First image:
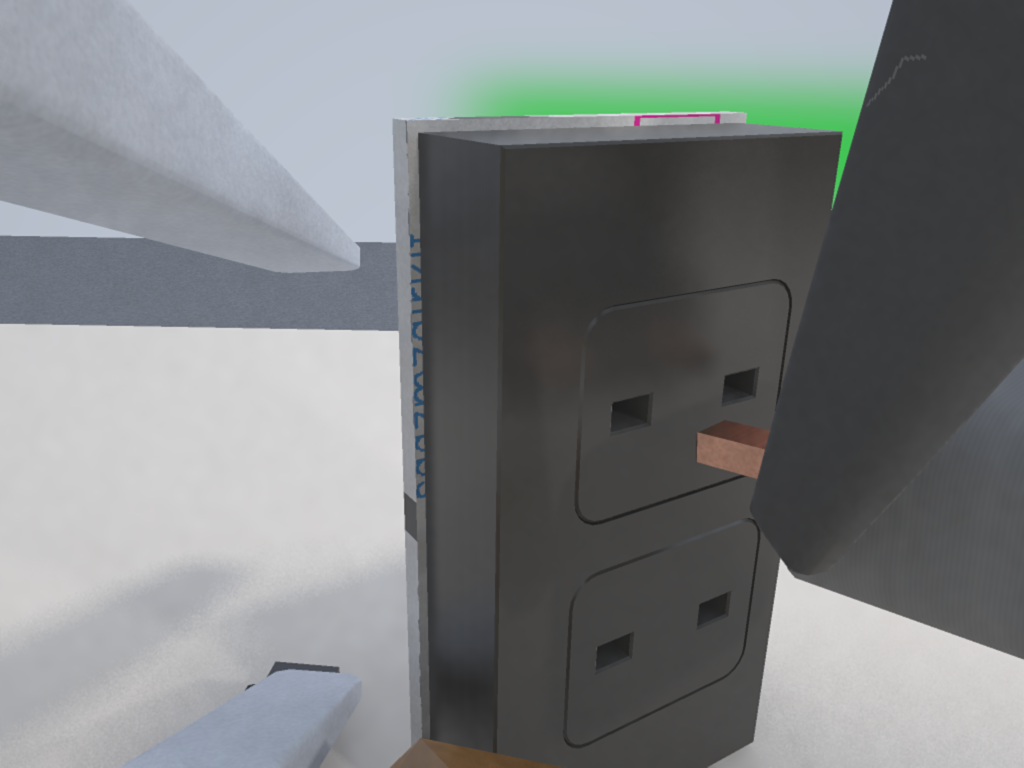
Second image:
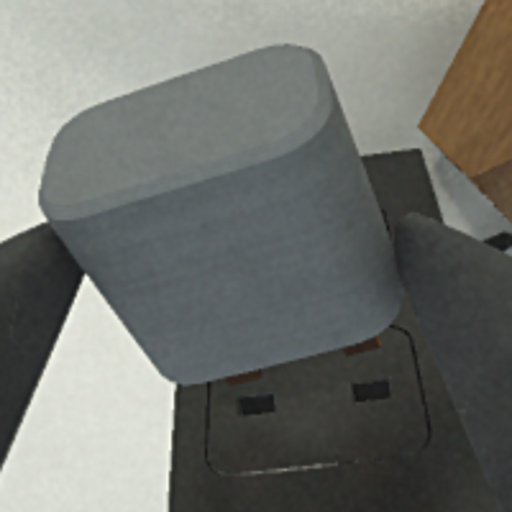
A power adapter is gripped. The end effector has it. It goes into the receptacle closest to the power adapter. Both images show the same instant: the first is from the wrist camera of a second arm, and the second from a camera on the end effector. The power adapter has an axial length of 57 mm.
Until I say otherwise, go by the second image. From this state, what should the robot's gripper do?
Tilt the power adapter's tail end 12° right and 4° away from the camera, pivoting on its tip. Shift the power adapter 1 mm right and 1 mm away from the camera. Then push it straight in.
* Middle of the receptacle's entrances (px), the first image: x=688, y=399
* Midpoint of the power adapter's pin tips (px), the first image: x=752, y=418
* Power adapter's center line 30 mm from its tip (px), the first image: x=987, y=472
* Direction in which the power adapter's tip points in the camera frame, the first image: [-0.70, -0.18, 0.69]
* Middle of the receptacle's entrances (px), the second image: x=313, y=397
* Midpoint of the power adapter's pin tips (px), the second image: x=303, y=360
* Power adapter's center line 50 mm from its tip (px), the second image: x=194, y=159
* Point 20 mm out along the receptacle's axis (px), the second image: x=302, y=324
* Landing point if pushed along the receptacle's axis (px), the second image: x=310, y=401
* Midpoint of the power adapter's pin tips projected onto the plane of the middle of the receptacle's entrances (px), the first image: x=692, y=392
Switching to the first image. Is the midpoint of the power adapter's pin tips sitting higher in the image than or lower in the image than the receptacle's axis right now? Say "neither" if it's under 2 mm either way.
neither
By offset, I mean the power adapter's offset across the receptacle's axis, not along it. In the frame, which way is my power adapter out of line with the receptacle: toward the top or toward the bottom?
top
